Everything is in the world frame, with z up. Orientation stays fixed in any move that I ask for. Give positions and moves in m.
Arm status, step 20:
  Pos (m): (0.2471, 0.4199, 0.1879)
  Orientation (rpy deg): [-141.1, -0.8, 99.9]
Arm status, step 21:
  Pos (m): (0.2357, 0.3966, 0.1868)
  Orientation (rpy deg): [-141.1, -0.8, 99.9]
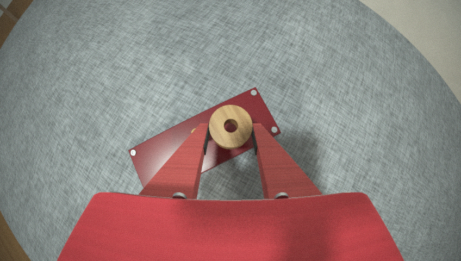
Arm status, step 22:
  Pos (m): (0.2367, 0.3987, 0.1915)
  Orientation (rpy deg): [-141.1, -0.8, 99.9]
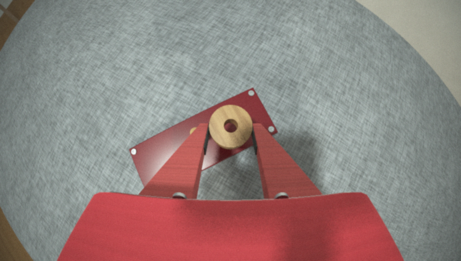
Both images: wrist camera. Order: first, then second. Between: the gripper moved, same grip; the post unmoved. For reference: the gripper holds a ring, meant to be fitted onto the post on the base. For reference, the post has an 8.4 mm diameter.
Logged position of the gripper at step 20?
(0.2471, 0.4199, 0.1879)
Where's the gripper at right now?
(0.2367, 0.3987, 0.1915)
